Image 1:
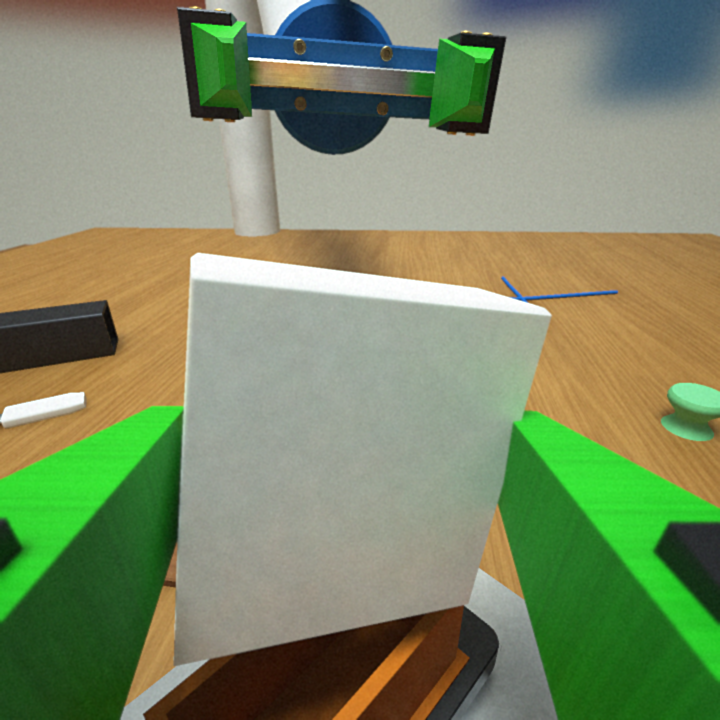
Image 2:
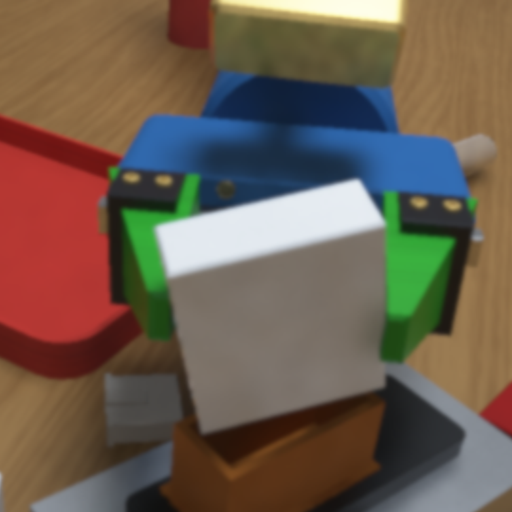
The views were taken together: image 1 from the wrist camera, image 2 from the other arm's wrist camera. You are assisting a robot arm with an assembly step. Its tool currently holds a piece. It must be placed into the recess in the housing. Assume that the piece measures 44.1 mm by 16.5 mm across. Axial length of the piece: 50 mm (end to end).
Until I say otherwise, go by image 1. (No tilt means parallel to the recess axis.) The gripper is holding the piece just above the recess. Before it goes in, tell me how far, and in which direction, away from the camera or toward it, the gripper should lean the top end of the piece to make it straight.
9 degrees, toward the camera
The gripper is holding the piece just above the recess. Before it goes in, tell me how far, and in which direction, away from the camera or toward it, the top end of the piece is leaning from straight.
9 degrees, away from the camera
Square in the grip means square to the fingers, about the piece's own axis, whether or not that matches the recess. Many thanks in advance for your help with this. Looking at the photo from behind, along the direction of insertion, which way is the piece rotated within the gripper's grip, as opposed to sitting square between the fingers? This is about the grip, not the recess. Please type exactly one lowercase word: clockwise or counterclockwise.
counterclockwise
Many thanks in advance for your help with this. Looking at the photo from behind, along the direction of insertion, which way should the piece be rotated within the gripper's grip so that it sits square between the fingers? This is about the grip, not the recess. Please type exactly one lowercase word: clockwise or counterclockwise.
clockwise
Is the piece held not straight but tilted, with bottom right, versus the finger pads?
No
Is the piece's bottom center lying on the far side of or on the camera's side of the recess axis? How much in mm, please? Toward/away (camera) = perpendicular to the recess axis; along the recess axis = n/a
Far side, 2.4 mm
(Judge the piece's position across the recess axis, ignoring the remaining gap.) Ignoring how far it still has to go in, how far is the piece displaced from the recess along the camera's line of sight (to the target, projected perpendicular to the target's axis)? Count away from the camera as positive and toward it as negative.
+2.4 mm
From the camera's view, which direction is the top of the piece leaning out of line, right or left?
Right
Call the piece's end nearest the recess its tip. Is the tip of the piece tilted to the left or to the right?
The tip is tilted to the left.
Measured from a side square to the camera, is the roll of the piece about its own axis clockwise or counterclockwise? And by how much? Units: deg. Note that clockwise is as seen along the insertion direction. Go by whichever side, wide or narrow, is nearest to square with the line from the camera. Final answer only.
Counterclockwise, 24 degrees
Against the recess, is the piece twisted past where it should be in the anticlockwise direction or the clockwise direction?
clockwise
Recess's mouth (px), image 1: (323,643)
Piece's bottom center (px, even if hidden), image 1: (324,589)
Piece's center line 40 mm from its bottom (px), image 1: (364,352)
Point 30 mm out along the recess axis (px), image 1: (312,511)
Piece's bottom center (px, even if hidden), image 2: (285,386)
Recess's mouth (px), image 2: (282,411)
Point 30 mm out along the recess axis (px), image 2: (297,313)
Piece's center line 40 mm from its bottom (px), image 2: (271,260)
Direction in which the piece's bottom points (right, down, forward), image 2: [0.10, 0.72, 0.68]
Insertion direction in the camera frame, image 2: [-0.09, 0.83, 0.56]
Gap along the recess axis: 10.1 mm
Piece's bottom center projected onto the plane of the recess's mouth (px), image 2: (280,418)
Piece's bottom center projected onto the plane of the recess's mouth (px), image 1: (327,628)
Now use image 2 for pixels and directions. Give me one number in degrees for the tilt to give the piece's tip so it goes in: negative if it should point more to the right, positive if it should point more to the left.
+10°
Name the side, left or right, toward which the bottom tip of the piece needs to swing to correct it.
left
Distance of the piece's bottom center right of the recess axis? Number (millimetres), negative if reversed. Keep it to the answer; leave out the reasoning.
-0.4
